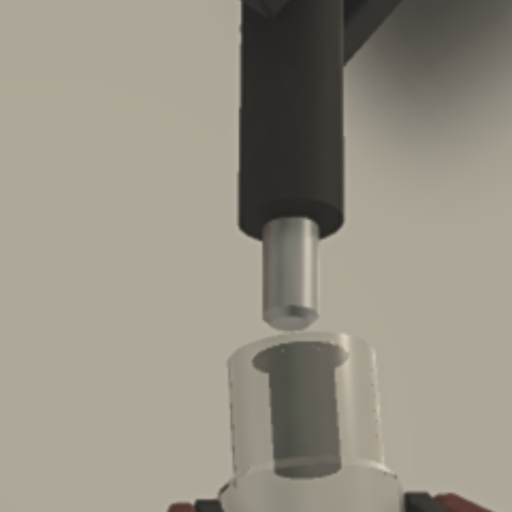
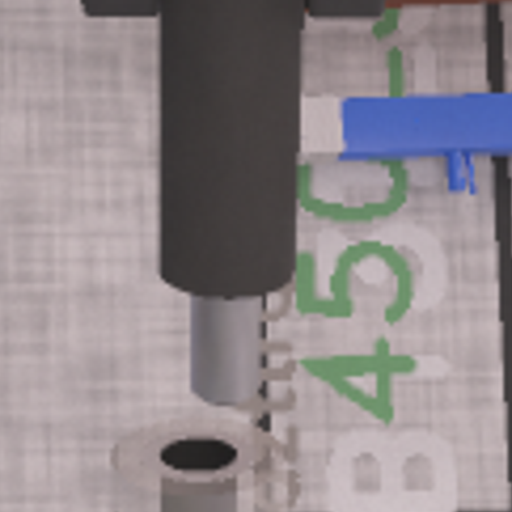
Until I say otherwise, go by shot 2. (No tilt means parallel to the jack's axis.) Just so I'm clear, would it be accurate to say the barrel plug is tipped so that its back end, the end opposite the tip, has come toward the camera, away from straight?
Yes
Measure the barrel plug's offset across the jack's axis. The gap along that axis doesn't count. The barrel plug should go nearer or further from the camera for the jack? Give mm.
Nearer, 1 mm.
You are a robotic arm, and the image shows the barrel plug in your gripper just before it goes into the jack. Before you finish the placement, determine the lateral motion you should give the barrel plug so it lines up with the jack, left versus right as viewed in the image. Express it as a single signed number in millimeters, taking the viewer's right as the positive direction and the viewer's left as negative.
-2 mm
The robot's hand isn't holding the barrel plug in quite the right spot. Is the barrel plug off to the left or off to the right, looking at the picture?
It's off to the right.
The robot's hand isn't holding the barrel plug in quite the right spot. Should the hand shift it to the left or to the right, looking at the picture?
It should shift it to the left.
